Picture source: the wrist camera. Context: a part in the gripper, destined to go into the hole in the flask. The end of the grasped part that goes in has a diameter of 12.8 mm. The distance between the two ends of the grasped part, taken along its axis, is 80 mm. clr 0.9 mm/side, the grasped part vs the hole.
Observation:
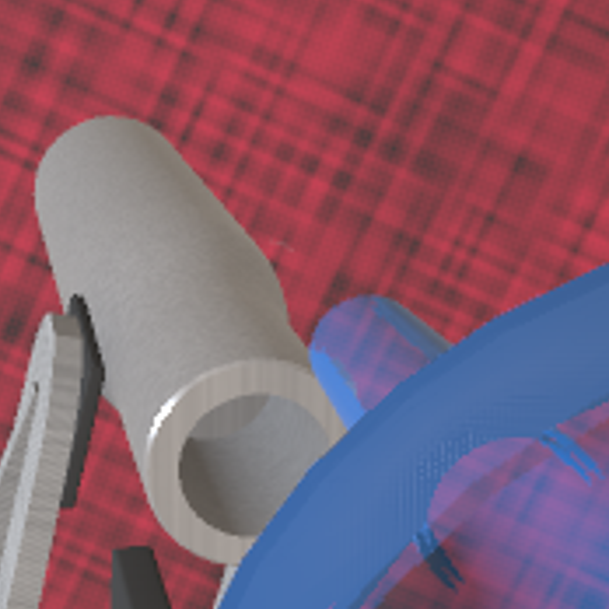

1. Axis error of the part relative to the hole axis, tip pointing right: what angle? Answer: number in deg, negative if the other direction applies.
+1
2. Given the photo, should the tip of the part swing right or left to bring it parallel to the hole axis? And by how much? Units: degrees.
1 degree left
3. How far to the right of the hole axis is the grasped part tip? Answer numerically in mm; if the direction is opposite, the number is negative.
+9.0
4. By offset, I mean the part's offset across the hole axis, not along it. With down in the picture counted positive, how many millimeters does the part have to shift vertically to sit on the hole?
12.1 mm
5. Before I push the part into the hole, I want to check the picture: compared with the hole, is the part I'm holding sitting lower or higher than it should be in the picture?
higher
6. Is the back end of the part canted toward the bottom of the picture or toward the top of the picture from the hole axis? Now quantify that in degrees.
0 degrees
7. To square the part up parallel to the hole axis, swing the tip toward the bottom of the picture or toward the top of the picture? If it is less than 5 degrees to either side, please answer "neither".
neither
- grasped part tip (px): (366, 349)
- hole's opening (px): (255, 466)
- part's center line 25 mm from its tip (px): (454, 450)
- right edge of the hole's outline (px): (332, 465)
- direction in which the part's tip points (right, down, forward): [-0.02, -0.28, 0.96]
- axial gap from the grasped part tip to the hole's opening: 2.1 mm
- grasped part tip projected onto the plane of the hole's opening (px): (359, 342)
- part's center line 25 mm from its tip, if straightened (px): (458, 452)
